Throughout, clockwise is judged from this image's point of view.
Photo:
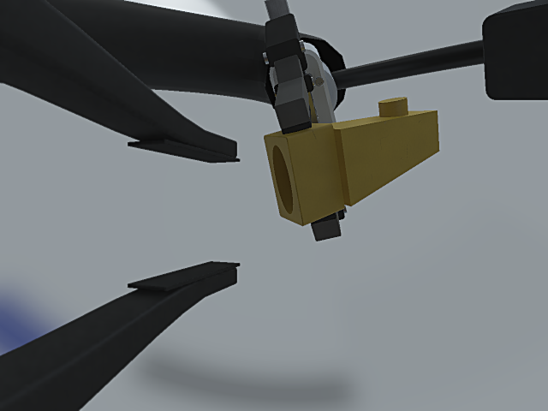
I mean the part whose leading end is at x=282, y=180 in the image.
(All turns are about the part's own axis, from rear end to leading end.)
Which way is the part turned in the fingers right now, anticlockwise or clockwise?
Anticlockwise
